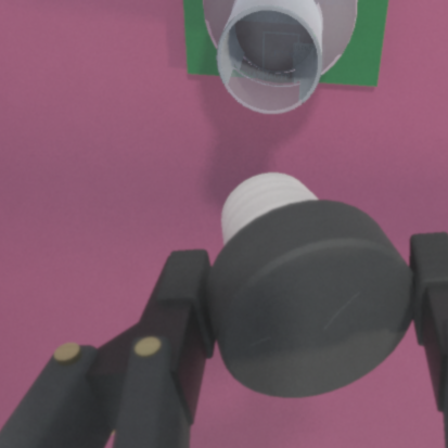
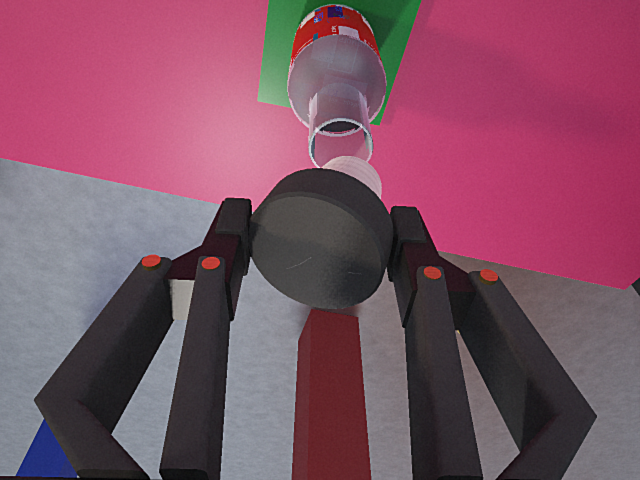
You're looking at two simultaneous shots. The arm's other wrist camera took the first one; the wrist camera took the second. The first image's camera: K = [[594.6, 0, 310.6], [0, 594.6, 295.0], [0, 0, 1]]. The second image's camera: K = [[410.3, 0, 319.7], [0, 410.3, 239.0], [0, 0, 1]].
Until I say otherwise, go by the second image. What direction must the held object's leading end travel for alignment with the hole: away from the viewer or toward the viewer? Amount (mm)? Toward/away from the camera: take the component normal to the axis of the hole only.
away, 20.6 mm

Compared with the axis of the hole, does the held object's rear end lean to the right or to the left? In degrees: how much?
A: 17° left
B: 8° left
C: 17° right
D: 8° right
A

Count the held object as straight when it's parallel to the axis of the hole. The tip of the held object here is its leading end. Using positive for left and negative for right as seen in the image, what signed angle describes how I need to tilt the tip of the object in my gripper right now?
17°

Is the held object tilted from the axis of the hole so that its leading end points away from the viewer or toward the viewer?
away

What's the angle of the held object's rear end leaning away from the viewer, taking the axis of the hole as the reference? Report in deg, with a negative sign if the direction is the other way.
-7
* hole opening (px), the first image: (269, 62)
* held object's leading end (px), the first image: (267, 215)
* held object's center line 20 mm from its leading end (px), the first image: (288, 258)
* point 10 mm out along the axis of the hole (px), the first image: (267, 72)
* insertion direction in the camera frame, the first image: [0.00, -0.61, 0.79]
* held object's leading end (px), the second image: (349, 185)
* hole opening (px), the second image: (340, 148)
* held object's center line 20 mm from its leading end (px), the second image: (335, 212)
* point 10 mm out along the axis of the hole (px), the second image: (341, 158)
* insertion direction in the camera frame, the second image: [0.00, -0.67, 0.74]
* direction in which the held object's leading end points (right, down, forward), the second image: [0.30, -0.57, 0.76]
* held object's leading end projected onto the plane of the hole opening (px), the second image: (343, 112)
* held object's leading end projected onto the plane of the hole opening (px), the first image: (278, 123)

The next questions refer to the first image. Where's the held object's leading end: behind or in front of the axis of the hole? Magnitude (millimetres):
behind, 19.9 mm

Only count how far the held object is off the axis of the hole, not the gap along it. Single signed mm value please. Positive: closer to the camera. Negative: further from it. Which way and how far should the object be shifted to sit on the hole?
19.9
